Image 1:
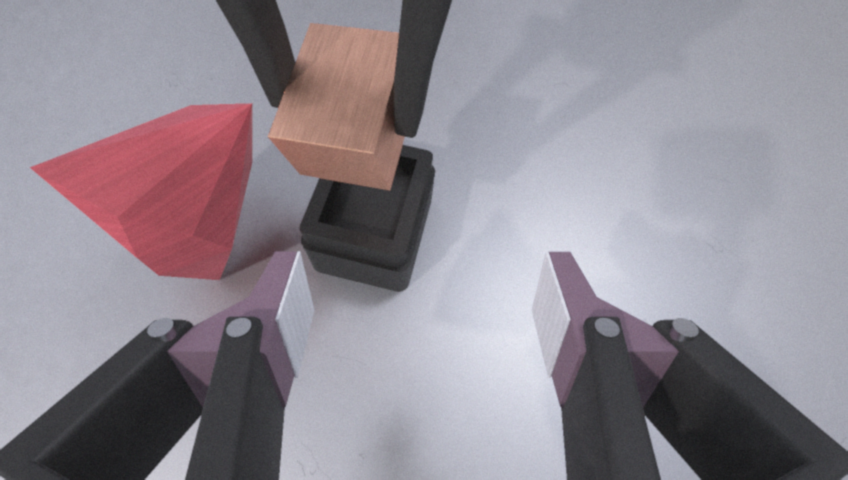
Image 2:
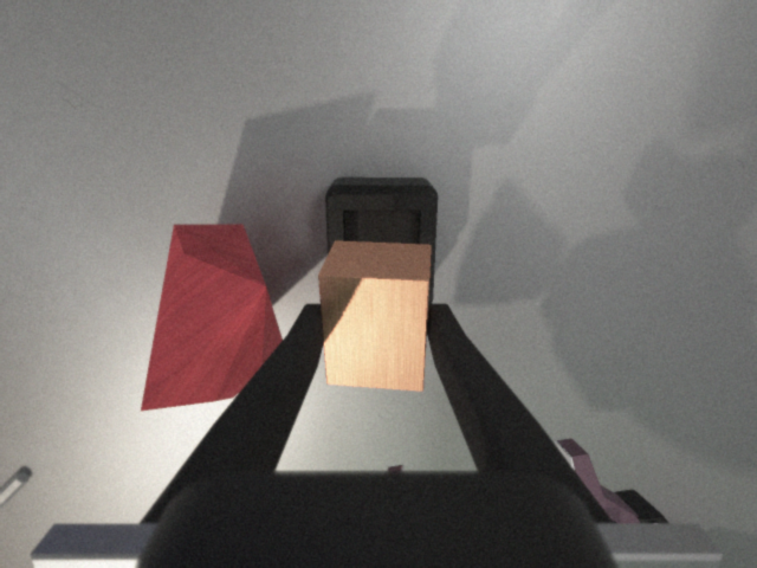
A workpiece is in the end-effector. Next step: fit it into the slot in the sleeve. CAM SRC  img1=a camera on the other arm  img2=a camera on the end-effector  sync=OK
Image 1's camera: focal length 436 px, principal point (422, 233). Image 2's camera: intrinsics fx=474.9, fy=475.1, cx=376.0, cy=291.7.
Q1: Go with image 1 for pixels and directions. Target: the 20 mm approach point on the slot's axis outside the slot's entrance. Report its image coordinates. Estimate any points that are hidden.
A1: (366, 164)

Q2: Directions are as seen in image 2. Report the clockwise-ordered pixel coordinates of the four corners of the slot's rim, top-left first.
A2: (342, 209), (421, 210), (417, 302), (345, 302)

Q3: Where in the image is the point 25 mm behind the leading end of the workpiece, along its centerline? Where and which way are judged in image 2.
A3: (374, 334)

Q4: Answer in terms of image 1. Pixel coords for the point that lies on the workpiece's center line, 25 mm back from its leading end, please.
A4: (340, 86)

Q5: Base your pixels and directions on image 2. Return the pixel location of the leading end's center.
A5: (382, 295)

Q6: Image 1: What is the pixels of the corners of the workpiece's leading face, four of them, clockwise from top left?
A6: (334, 75), (418, 86), (390, 190), (300, 175)

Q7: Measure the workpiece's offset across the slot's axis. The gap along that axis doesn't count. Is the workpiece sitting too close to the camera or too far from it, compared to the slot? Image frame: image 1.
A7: Too close

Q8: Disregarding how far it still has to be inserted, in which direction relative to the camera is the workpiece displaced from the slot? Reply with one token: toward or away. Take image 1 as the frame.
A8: toward

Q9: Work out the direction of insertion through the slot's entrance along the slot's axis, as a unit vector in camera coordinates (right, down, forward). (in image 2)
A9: [0.00, -0.35, 0.94]

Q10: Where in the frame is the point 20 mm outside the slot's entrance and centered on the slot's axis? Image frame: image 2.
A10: (382, 271)

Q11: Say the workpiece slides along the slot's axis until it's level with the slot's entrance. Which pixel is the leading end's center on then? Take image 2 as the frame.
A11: (381, 261)

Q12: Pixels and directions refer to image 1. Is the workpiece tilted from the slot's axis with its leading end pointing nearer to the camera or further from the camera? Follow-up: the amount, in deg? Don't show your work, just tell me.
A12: further, 6°

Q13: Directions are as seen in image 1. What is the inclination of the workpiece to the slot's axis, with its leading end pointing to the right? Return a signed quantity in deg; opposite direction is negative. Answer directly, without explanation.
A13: 10

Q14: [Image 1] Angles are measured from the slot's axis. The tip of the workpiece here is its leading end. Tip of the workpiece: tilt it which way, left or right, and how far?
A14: 10° to the left

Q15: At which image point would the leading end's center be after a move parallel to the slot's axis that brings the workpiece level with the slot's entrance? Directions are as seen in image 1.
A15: (368, 192)

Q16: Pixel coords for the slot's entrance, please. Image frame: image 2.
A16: (381, 257)

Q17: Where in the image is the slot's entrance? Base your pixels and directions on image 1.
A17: (369, 189)

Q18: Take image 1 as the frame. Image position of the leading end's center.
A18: (360, 129)

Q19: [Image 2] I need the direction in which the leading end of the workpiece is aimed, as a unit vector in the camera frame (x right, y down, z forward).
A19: [0.12, -0.49, 0.86]
